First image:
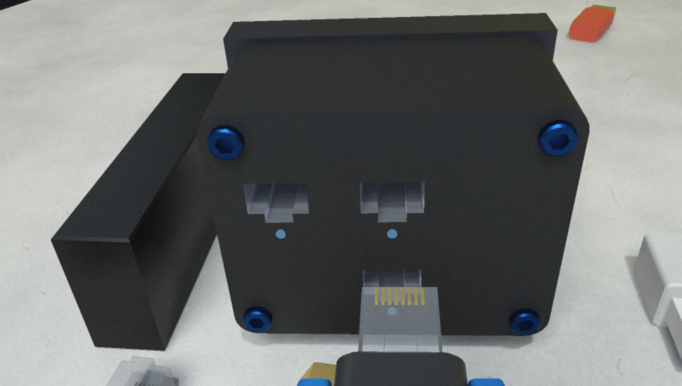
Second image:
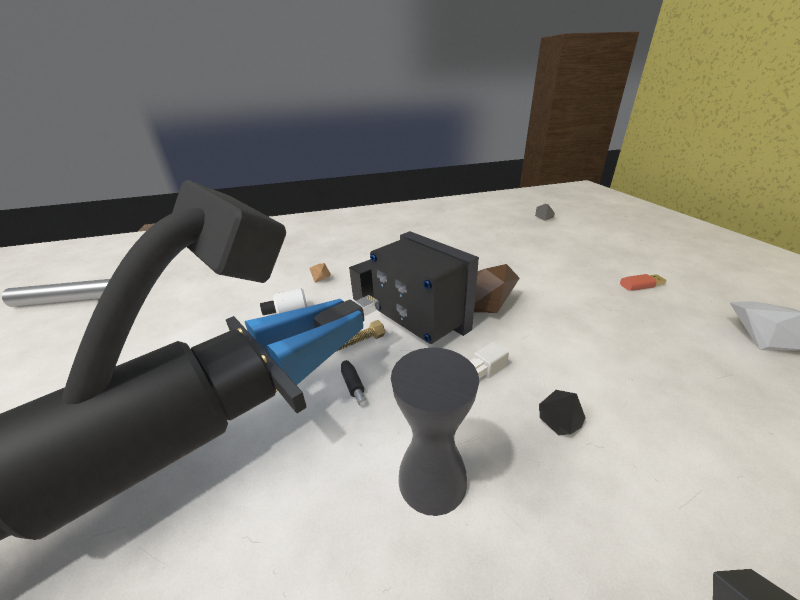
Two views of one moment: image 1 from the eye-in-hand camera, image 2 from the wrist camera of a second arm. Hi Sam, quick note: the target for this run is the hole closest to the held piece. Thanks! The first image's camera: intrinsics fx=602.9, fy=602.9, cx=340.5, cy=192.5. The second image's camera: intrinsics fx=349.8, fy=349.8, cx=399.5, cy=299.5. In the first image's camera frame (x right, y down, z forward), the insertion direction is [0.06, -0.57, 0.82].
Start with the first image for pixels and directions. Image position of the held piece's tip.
[399, 301]
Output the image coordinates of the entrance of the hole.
[392, 198]
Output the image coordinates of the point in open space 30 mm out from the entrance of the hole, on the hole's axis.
[395, 312]
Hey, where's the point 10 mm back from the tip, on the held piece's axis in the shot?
[400, 350]
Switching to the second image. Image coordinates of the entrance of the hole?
[400, 285]
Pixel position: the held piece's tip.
[374, 301]
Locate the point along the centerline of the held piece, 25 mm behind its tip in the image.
[344, 315]
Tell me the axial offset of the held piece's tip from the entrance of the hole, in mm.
25.7 mm
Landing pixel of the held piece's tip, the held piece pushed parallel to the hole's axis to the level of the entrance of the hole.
[401, 288]
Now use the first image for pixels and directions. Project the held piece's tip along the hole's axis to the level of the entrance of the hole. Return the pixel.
[396, 205]
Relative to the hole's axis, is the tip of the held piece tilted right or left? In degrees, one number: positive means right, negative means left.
1
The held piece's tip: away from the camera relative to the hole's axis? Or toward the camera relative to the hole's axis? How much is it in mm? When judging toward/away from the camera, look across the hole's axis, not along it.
Away, 1.8 mm
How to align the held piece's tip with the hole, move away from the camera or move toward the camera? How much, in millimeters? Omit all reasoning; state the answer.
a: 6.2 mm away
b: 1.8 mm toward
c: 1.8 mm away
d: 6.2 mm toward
b
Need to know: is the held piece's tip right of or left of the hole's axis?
Right
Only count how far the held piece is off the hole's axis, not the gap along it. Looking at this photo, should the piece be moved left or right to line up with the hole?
It should be moved left.
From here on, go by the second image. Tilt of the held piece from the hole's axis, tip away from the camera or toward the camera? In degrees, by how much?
Toward, 1 degree
